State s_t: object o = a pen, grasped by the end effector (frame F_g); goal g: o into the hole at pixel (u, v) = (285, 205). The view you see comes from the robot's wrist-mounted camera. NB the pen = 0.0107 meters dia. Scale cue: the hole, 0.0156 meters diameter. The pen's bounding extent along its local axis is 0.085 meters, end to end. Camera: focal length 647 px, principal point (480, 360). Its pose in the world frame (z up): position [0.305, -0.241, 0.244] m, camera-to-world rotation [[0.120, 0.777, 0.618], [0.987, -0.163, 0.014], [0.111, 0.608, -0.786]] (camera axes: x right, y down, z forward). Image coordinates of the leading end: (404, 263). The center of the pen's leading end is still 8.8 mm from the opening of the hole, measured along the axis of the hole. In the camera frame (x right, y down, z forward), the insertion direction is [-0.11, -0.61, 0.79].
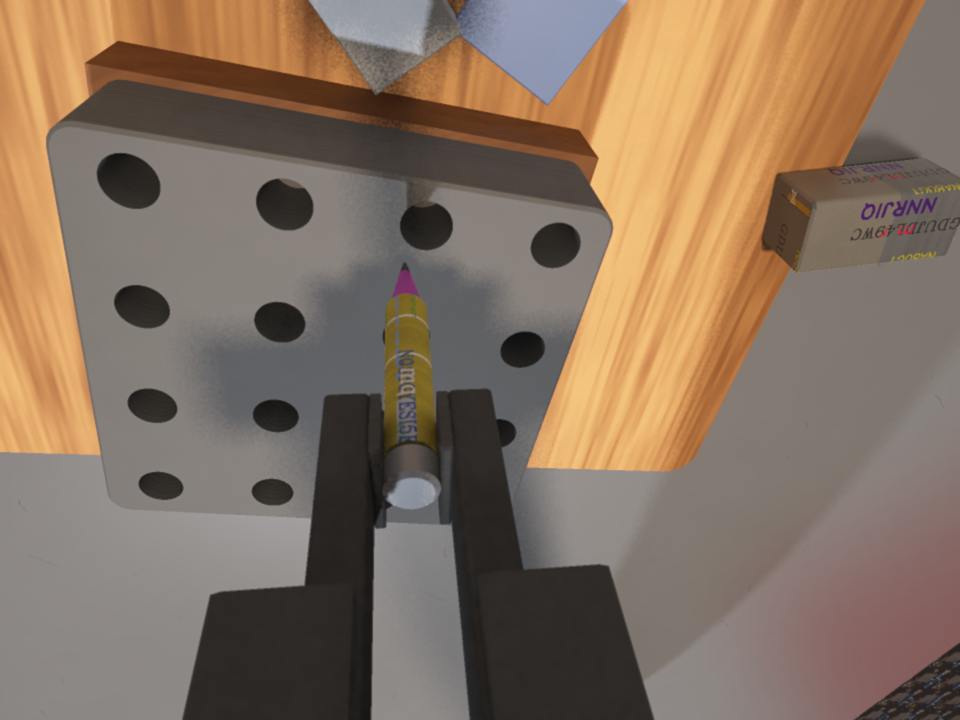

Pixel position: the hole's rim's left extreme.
(255, 200)
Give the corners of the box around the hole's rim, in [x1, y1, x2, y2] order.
[256, 178, 313, 230]
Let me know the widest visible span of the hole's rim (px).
59 px
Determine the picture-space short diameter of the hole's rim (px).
50 px
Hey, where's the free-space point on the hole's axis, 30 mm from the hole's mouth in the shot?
(269, 257)
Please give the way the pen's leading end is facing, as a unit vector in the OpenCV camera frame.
[-0.11, -0.61, 0.78]
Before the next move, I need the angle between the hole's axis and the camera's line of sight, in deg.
25.8°
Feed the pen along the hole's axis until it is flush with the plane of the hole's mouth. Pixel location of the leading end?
(404, 249)
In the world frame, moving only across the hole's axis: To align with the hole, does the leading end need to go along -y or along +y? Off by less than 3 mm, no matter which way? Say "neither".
-y
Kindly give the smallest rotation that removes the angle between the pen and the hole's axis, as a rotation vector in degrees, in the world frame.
[0, 0, 0]
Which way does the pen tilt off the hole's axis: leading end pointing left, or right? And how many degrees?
Right, 0.2°
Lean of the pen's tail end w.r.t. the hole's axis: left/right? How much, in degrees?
Left, 0.2°
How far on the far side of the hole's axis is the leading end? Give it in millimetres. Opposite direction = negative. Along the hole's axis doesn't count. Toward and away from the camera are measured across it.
8.2
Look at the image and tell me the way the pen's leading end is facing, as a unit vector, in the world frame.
[-0.01, 0.01, -1.00]
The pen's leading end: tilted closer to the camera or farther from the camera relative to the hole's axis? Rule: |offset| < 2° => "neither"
neither
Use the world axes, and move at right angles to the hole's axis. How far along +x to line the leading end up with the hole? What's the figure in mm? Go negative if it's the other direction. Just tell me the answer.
-19.4
